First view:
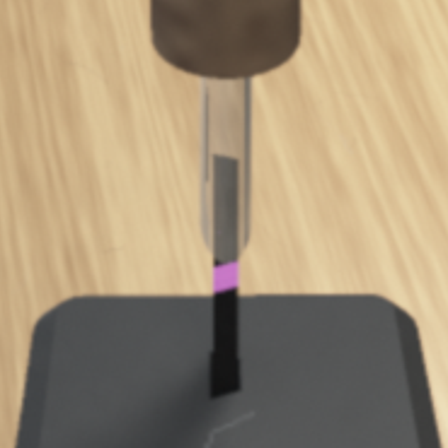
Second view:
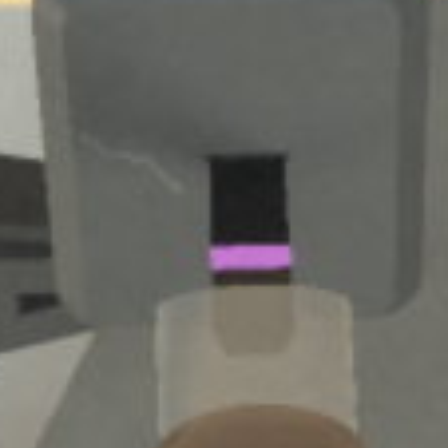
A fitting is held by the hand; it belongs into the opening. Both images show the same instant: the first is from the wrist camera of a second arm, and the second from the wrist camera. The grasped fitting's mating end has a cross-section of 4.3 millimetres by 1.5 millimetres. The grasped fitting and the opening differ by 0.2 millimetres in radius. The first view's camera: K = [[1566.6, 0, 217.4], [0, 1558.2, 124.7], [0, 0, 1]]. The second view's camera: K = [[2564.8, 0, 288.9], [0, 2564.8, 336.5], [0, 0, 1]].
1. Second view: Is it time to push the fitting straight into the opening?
Yes. It's lined up and straight, so push it straight in.
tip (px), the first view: (225, 372)
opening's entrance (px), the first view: (225, 374)
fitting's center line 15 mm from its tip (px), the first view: (225, 173)
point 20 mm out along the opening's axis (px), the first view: (225, 102)
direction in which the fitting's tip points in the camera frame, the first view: [0.00, 0.87, 0.50]
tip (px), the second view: (247, 169)
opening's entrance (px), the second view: (247, 167)
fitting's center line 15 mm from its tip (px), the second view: (254, 342)
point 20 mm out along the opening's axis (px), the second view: (256, 405)
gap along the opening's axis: 0 mm
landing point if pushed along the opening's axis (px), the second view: (247, 167)
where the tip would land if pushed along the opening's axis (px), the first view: (225, 374)
